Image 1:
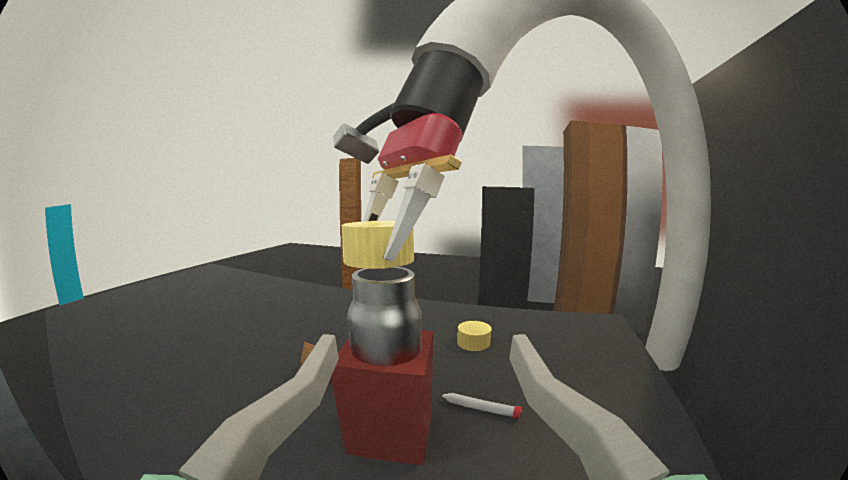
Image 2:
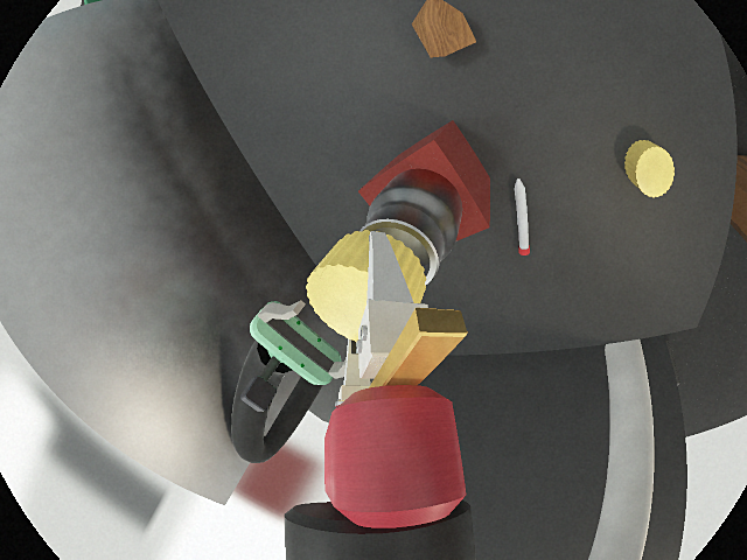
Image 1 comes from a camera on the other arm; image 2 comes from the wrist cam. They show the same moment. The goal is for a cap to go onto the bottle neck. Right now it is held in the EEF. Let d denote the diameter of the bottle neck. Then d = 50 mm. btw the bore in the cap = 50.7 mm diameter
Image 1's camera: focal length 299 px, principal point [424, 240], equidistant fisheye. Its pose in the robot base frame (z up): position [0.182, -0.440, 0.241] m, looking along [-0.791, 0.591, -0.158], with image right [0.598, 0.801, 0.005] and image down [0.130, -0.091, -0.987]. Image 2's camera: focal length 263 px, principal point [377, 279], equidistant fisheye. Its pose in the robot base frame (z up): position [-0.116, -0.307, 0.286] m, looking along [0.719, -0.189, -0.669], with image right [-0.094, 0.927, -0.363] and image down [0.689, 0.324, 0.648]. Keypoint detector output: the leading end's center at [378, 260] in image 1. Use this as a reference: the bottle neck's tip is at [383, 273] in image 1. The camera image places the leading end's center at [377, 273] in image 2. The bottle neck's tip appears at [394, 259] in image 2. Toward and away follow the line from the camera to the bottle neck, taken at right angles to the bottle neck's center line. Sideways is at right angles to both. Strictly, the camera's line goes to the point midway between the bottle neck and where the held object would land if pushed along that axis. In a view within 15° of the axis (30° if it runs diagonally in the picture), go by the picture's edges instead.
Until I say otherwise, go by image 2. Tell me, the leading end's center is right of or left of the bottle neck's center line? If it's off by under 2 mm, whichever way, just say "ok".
Left
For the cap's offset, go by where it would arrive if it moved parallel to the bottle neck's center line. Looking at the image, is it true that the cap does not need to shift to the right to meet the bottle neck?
No
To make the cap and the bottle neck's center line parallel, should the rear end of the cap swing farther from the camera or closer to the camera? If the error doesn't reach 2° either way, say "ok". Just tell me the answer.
ok
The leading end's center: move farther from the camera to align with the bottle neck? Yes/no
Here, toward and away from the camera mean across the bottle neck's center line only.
No
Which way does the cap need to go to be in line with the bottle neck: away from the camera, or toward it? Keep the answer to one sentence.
It needs to go toward the camera.
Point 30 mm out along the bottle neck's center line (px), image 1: [382, 236]
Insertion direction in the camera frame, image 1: [-0.01, 0.99, 0.16]
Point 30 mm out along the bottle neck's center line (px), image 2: [374, 296]
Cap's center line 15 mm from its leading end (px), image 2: [366, 292]
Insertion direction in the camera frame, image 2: [0.36, -0.65, 0.67]
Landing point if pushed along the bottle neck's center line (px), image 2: [384, 260]
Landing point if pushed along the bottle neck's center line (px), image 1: [379, 275]
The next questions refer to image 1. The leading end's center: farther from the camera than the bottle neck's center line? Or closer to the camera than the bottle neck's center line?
Closer
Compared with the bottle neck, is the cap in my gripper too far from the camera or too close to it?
It's too close to the camera.
